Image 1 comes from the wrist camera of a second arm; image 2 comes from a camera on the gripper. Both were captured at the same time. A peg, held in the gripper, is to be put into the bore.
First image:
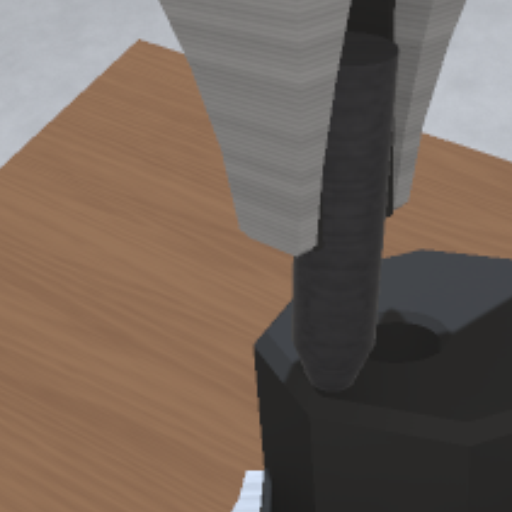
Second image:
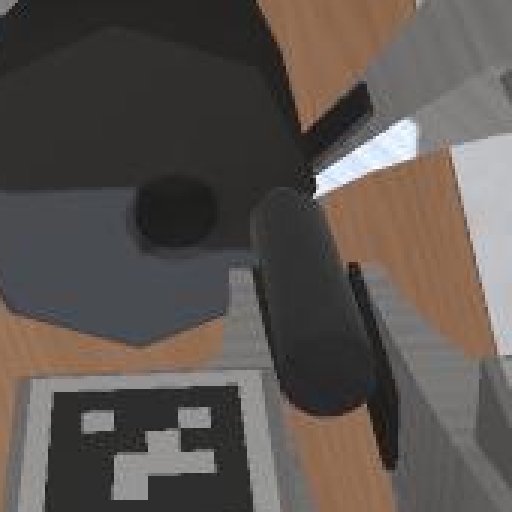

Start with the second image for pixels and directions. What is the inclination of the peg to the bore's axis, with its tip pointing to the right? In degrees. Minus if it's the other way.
-1

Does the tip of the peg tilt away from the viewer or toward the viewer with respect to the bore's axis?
away

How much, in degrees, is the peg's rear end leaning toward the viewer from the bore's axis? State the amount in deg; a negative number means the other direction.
7

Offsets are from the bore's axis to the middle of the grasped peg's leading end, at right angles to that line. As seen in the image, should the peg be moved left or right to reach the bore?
Left

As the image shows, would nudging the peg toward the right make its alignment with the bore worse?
Yes
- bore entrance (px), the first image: [396, 335]
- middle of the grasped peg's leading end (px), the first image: [331, 377]
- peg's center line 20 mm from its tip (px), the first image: [340, 202]
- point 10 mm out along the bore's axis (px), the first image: [396, 253]
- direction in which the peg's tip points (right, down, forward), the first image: [0.00, 0.81, 0.58]
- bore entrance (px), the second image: [176, 217]
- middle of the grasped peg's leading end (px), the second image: [282, 206]
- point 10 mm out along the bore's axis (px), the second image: [180, 268]
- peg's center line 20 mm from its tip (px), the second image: [307, 294]
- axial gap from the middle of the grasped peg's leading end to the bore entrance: 0.7 mm
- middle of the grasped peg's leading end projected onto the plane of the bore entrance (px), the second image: [282, 202]
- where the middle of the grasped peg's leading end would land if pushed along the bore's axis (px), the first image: [331, 383]
